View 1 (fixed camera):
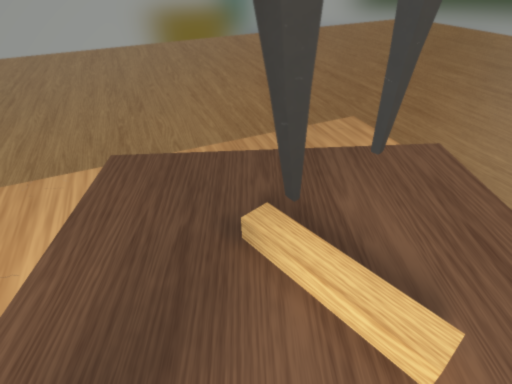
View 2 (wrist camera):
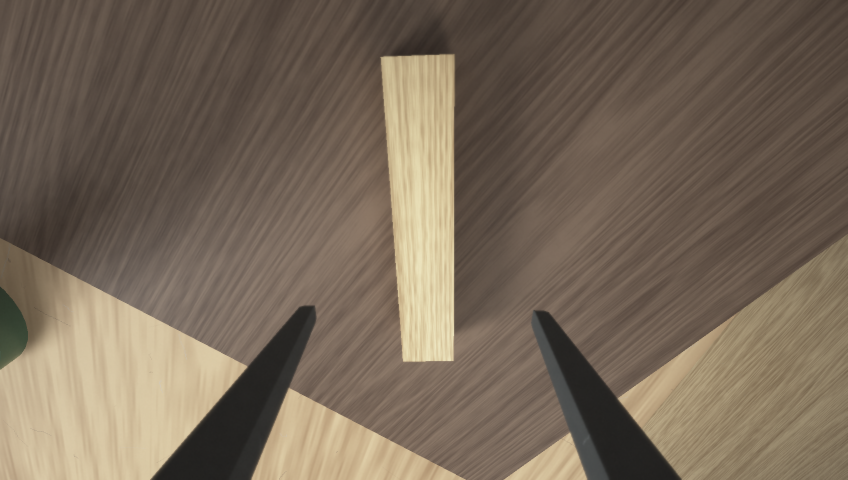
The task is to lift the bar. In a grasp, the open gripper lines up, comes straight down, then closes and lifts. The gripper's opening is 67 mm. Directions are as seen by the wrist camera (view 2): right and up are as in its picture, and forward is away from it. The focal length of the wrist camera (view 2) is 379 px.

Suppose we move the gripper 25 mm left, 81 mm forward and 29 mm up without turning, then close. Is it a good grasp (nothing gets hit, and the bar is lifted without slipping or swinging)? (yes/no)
no

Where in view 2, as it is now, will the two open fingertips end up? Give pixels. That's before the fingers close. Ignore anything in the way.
[311, 227] and [439, 229]

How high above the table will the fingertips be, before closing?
8 mm
